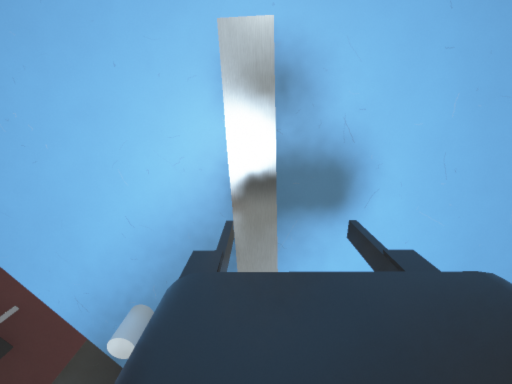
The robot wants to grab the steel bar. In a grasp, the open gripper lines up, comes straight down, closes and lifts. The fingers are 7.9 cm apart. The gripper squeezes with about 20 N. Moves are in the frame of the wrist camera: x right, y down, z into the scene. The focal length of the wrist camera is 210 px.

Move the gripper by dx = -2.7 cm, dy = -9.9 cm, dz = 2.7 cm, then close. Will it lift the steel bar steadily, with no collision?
No.
